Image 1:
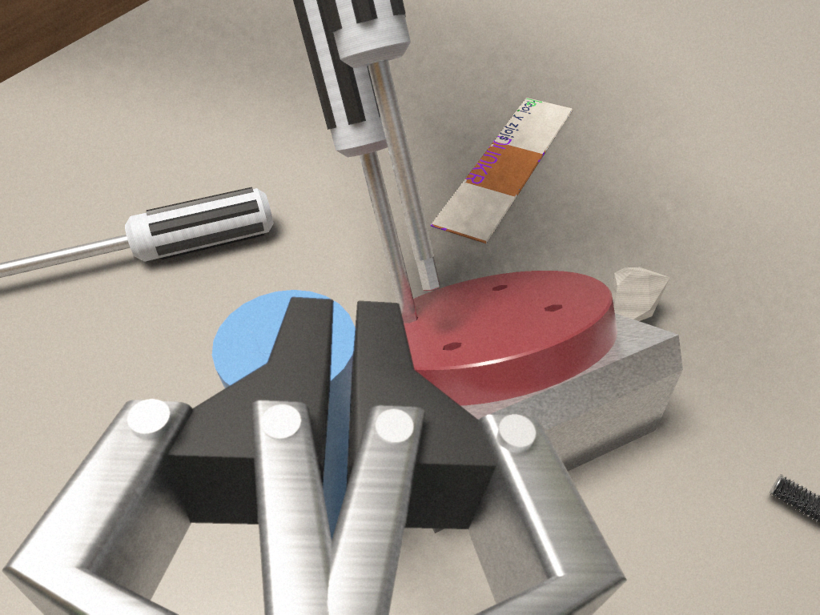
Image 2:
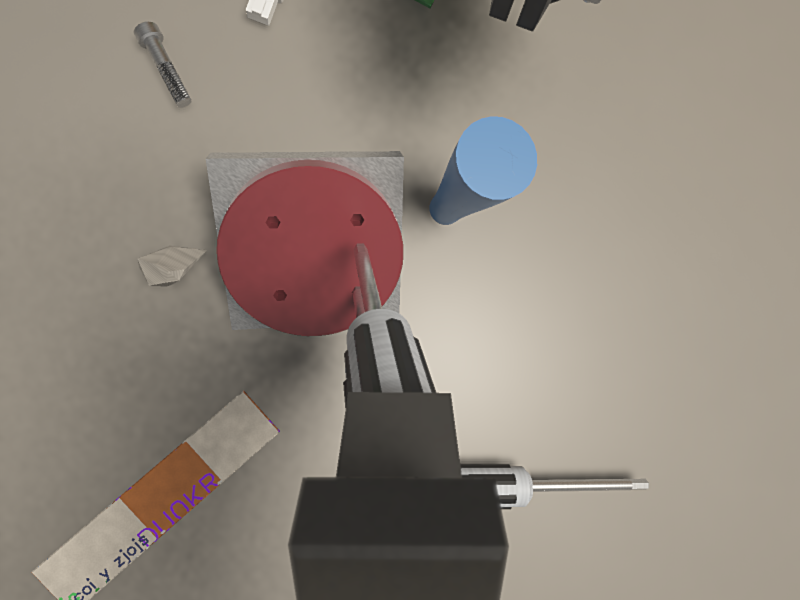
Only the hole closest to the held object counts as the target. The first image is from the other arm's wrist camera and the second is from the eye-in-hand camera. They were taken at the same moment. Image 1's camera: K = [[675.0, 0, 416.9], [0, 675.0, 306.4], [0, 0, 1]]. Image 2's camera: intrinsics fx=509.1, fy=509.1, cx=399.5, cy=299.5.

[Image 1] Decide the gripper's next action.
Shift the held object 2.0 mm right and 6.2 mm toward the camera. Then guide it straight in.
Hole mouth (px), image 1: (452, 346)
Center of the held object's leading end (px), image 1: (431, 288)
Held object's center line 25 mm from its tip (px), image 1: (413, 209)
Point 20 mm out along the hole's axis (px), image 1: (438, 285)
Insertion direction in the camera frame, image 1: [0.23, 0.93, 0.30]
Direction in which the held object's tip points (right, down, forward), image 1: [0.23, 0.93, 0.30]
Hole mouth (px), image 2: (357, 220)
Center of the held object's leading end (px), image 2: (360, 248)
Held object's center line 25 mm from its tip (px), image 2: (365, 273)
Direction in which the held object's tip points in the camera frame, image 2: [-0.15, -0.47, 0.87]
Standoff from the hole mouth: 17.9 mm
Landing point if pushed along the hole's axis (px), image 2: (356, 233)
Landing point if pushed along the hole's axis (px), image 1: (444, 340)

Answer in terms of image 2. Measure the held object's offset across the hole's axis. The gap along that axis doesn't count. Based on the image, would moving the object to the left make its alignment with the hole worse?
Yes

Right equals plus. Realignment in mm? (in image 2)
1.5 mm

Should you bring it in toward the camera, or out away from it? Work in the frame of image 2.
In toward the camera

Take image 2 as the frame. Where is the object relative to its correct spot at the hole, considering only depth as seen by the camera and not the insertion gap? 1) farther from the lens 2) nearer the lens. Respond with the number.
1
